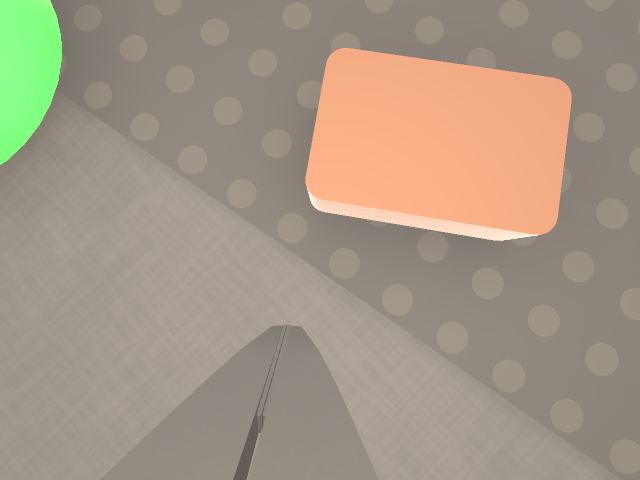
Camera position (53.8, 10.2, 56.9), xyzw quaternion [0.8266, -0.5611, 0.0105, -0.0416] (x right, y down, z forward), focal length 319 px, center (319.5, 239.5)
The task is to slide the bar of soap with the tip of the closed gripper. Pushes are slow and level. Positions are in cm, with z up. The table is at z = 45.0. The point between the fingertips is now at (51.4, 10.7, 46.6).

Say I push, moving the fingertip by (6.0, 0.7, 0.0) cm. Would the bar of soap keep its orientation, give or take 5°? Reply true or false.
false

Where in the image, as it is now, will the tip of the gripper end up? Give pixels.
(335, 151)

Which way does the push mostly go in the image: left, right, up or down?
up

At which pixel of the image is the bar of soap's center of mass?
(427, 151)
